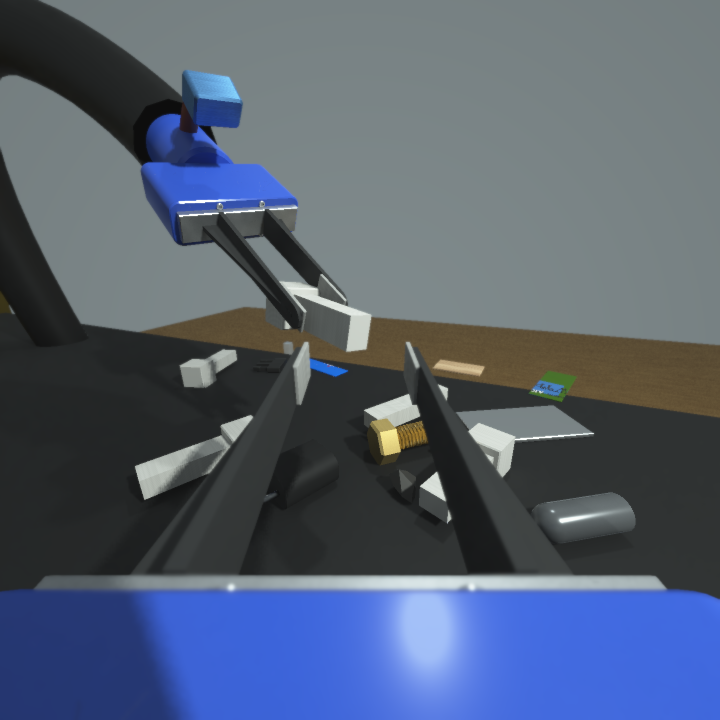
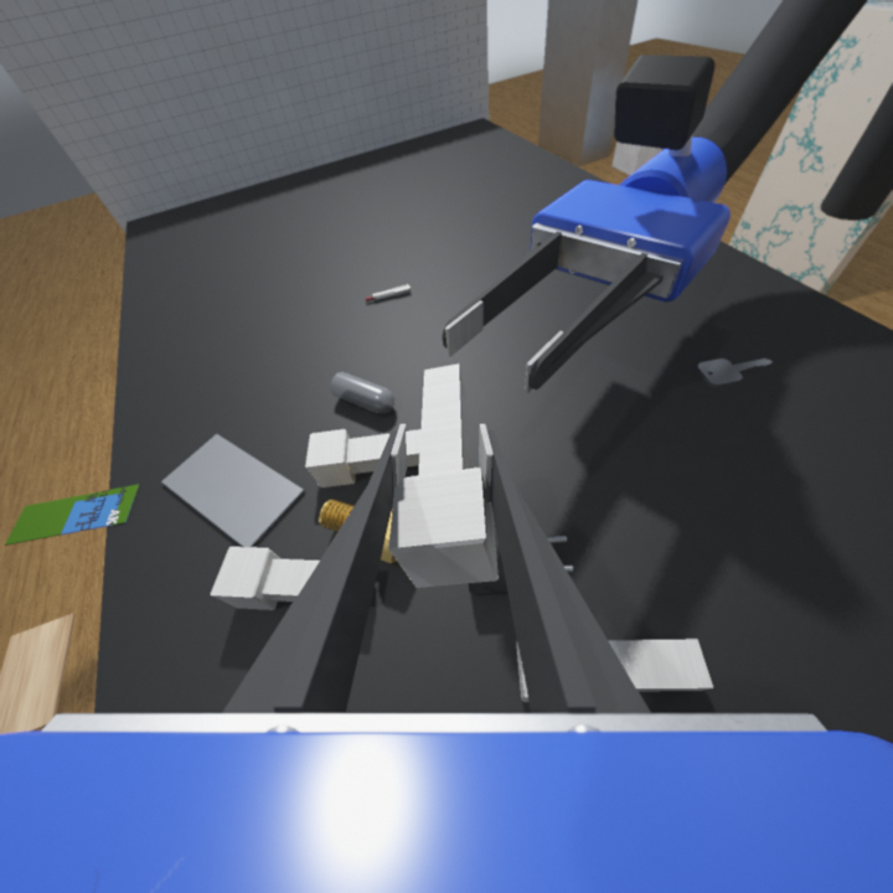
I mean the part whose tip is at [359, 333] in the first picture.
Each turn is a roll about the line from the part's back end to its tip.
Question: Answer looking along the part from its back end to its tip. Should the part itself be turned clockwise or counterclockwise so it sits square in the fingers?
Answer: clockwise
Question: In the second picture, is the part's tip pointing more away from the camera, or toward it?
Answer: away
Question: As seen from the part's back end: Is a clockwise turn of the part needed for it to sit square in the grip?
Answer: yes
